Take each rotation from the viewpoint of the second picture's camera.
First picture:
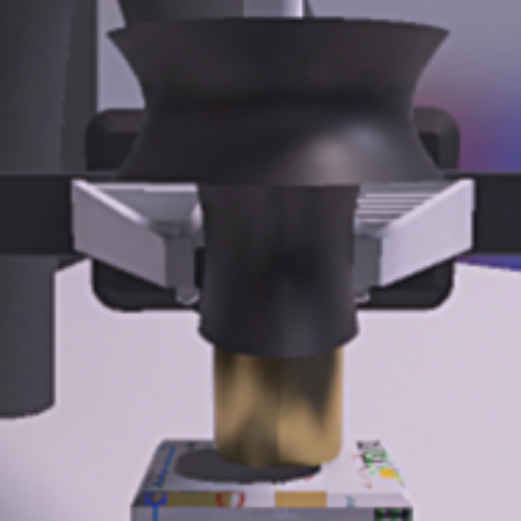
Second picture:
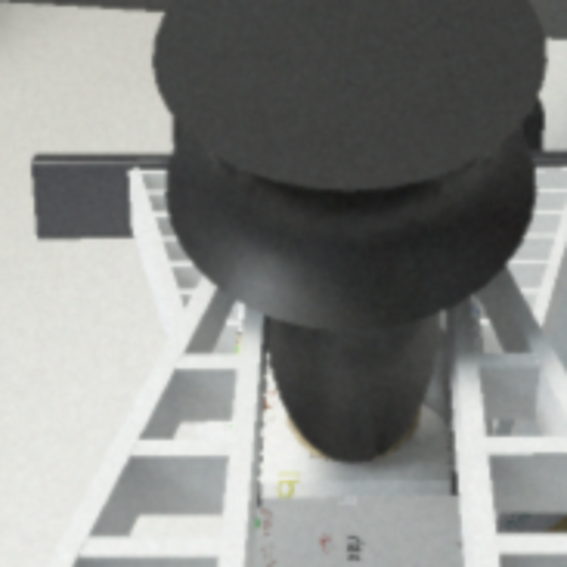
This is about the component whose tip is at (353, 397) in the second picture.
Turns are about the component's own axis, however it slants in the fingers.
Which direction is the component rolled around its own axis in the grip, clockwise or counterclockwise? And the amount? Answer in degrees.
0.0 degrees
